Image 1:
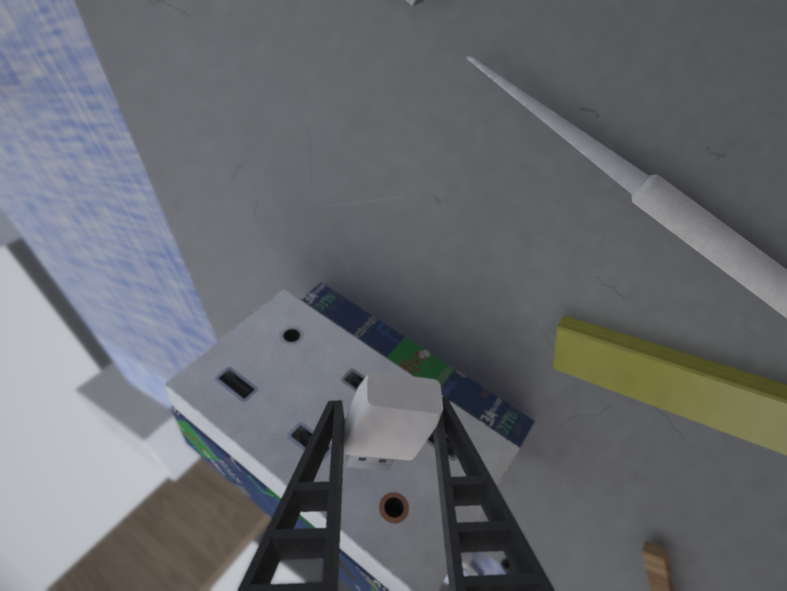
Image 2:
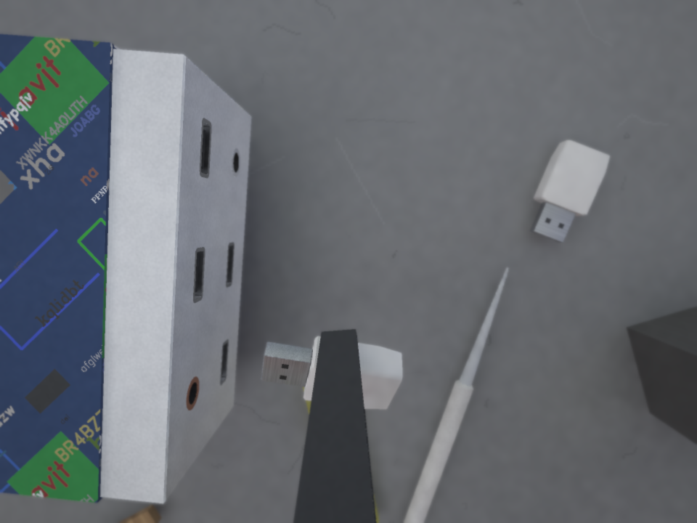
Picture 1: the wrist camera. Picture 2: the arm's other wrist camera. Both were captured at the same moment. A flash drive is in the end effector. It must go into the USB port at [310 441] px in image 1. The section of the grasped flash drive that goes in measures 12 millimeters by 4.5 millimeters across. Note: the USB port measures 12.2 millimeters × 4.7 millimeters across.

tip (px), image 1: [367, 461]
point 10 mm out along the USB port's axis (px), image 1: [310, 427]
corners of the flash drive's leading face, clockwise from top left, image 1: [345, 451], [388, 455], [389, 471], [344, 467]
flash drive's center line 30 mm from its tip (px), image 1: [398, 403]
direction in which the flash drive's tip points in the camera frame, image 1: [-0.27, 0.66, 0.70]
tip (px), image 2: [263, 361]
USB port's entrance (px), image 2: [199, 274]
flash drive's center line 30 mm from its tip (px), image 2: [375, 378]
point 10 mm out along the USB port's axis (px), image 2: [237, 278]
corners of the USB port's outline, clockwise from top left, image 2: [196, 251], [203, 250], [201, 296], [194, 299]
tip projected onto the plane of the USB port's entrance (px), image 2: [193, 354]
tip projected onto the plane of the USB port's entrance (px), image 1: [362, 486]
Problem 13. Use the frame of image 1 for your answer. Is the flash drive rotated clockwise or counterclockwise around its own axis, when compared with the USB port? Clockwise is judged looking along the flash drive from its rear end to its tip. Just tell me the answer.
counterclockwise
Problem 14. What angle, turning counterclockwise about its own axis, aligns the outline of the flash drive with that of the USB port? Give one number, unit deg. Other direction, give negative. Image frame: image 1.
-37
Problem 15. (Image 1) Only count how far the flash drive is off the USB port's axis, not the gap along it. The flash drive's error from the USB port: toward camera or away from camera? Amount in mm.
Toward camera, 12.9 mm.
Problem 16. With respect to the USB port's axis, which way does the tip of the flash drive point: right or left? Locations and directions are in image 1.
left
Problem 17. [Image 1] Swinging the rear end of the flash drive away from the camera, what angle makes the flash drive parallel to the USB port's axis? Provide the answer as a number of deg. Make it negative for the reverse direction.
-2
